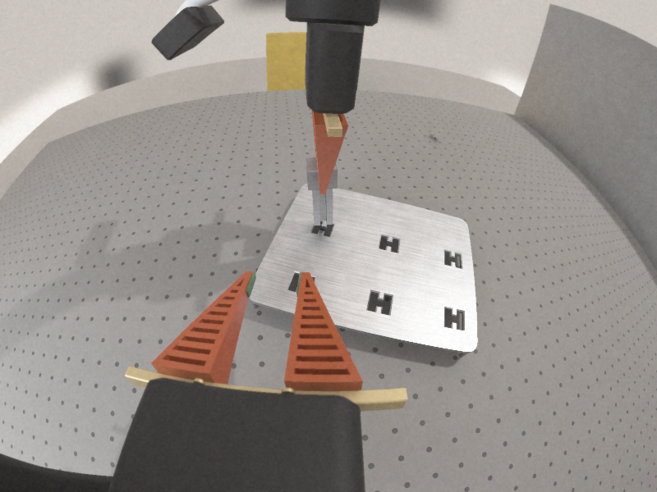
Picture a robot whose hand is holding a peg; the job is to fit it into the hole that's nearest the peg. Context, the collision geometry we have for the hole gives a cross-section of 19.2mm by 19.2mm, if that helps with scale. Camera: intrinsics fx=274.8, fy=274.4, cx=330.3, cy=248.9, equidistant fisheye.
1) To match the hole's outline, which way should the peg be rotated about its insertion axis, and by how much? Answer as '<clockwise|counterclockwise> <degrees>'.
clockwise 20
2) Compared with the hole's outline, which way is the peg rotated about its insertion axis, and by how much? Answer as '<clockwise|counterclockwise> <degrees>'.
counterclockwise 20
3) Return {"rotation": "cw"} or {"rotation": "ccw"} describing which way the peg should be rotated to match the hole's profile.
{"rotation": "cw"}
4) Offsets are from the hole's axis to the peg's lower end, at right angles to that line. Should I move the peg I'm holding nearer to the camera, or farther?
I should move it nearer.
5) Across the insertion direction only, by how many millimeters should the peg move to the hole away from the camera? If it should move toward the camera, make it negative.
-3.5 mm
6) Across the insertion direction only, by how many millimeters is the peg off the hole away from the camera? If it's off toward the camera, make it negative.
+3.5 mm
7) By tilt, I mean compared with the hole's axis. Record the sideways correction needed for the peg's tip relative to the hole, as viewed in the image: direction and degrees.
Left, 4°
